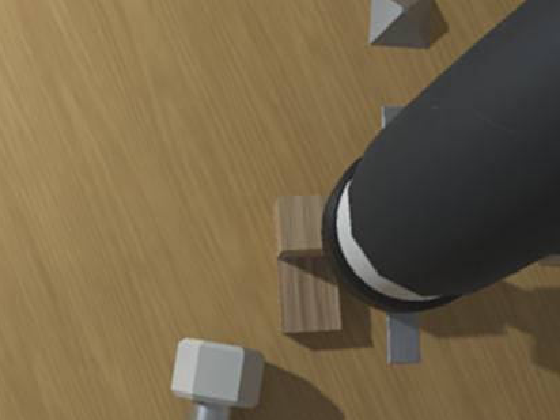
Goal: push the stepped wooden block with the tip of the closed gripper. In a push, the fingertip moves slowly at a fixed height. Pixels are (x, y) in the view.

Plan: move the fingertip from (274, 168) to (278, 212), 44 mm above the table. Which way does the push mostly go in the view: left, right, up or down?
down

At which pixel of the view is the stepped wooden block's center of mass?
(307, 244)

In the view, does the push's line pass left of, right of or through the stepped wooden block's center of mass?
Left of it

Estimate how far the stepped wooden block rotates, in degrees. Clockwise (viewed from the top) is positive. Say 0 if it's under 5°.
-10
